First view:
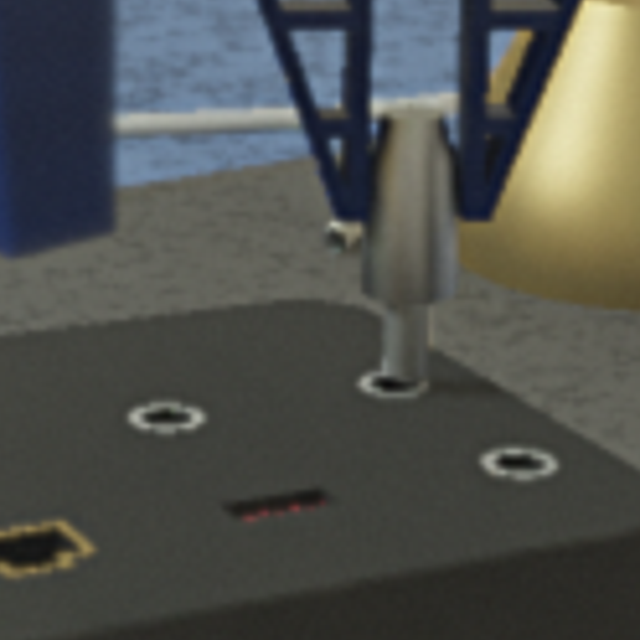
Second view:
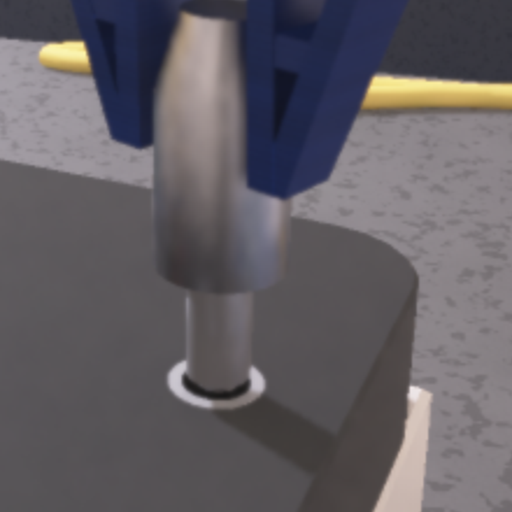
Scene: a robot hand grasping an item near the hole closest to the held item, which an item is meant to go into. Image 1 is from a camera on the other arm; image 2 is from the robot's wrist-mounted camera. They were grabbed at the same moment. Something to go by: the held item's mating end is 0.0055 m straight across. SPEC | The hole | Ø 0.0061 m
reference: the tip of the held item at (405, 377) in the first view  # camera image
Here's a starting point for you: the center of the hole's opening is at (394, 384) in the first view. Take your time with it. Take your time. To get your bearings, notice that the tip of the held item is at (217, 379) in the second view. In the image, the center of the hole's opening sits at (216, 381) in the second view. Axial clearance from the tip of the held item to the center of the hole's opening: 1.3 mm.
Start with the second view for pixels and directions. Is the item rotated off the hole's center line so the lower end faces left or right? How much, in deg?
Right, 0.8 degrees
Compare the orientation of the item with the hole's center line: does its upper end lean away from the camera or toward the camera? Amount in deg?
Away, 0.6 degrees
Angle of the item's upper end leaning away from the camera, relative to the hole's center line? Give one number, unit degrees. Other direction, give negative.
0.6
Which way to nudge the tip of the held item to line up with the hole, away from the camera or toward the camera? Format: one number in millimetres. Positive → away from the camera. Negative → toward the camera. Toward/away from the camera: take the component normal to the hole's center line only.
1.7
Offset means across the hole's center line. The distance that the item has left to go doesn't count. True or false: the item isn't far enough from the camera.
True
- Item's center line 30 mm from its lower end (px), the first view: (412, 134)
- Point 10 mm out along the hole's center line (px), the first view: (397, 305)
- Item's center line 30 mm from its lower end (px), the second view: (225, 41)
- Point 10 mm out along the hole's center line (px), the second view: (220, 277)
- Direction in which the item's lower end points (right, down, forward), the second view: [0.00, 0.96, 0.29]
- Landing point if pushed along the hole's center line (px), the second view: (217, 392)
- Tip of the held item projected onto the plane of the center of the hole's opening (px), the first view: (405, 387)
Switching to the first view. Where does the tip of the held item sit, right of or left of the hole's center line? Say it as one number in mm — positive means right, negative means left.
1.4
